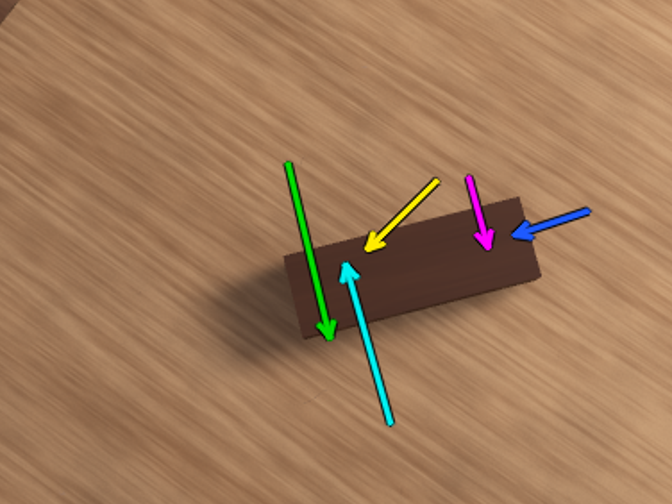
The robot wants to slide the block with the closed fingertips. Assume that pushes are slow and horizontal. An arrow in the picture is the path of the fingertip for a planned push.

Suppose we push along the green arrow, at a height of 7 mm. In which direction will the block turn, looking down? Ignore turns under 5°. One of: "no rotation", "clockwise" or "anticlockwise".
anticlockwise
